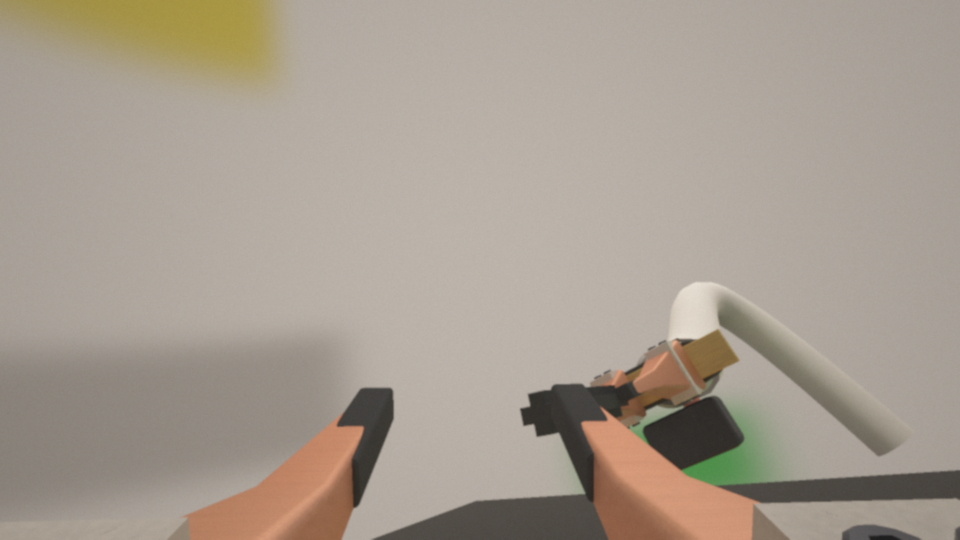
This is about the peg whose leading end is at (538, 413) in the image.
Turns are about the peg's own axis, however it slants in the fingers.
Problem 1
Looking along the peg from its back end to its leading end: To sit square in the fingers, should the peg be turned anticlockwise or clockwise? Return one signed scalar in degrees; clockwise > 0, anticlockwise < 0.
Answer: +14
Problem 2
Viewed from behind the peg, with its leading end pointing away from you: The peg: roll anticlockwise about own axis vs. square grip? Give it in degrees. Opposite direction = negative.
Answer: +14
